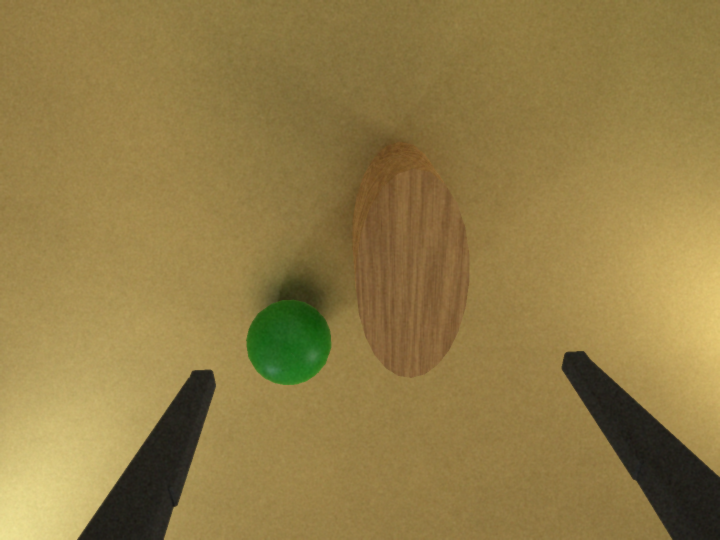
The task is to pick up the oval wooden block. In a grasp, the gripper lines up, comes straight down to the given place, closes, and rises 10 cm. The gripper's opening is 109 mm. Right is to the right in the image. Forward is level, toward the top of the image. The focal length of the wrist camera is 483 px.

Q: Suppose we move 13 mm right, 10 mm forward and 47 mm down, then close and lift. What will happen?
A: It's held firmly, and lifts cleanly.

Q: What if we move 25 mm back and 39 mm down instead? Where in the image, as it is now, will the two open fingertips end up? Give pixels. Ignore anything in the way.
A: (244, 362) and (510, 349)

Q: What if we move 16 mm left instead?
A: (163, 379) and (513, 361)
